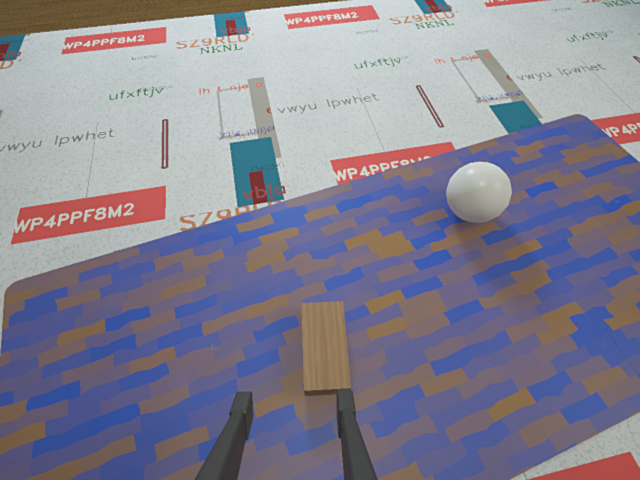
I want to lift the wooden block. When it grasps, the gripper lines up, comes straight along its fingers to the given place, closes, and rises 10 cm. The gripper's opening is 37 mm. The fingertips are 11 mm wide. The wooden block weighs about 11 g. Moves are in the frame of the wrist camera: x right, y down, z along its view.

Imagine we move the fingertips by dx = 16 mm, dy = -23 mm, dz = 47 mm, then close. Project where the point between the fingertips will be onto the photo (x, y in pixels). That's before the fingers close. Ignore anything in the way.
[327, 327]

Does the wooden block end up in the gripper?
No
